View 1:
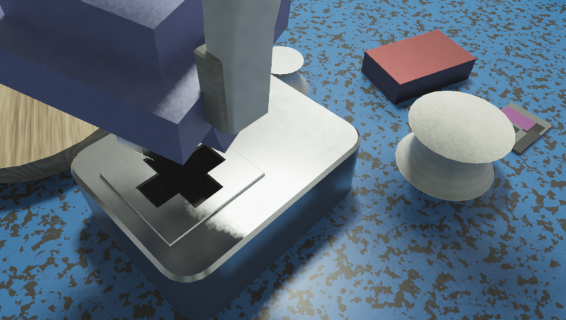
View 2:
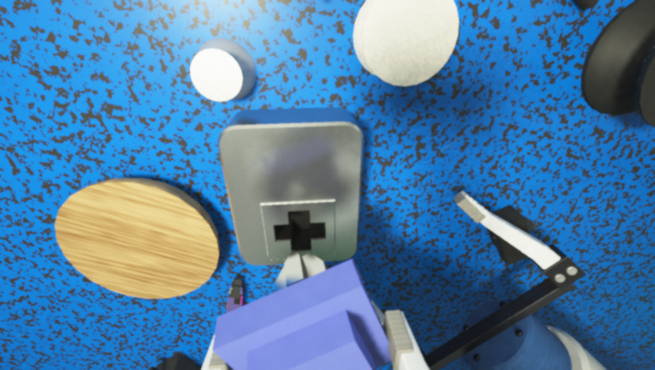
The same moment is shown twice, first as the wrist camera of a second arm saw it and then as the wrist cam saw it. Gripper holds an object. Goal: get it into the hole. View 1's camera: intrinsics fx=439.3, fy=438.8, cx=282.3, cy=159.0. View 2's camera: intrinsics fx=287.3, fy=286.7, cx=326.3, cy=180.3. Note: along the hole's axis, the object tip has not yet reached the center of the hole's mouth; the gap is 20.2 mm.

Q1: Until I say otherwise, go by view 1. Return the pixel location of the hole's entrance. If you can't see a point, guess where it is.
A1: x=182, y=173
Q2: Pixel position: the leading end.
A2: x=161, y=141
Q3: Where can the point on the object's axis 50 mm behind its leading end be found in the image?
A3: x=137, y=12
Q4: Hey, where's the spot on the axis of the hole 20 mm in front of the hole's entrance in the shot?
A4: x=173, y=135
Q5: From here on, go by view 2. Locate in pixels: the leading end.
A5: x=299, y=261
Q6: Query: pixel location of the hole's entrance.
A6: x=300, y=232
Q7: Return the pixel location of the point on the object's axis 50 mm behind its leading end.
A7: x=313, y=346
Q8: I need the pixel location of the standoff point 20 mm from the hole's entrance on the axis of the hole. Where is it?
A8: x=299, y=254
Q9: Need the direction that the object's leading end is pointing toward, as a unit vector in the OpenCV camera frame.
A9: [-0.20, -0.47, 0.86]
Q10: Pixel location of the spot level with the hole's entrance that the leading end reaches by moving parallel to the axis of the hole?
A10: x=300, y=237
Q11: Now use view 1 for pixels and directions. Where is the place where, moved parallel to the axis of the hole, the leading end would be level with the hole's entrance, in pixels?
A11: x=171, y=179
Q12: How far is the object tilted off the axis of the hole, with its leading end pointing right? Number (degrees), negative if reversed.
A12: -3
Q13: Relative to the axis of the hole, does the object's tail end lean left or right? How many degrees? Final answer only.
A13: right, 3°
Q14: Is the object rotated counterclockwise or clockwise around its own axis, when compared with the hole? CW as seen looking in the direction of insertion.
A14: counterclockwise
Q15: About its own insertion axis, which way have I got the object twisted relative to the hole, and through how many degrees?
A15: Counterclockwise, through 20 degrees.
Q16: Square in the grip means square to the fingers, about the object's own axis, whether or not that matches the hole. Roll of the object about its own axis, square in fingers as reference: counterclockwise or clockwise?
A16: counterclockwise
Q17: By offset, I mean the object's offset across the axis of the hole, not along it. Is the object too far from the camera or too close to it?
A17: Too close to the camera, by 2 mm.
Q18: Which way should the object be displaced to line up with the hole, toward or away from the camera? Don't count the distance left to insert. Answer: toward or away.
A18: away
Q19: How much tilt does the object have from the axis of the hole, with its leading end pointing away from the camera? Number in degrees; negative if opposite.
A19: 7
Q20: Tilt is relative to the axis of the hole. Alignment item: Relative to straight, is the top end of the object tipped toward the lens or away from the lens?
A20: The top end is tipped 7° toward the lens.
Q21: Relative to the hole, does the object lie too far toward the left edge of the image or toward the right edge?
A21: It lies too far toward the left edge.
